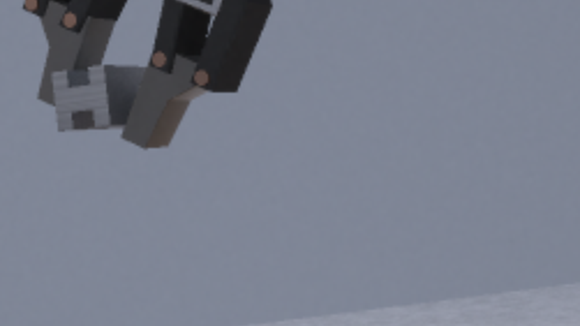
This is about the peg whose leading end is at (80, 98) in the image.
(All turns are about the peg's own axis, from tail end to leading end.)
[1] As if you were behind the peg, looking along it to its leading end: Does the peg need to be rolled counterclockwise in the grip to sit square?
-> Yes
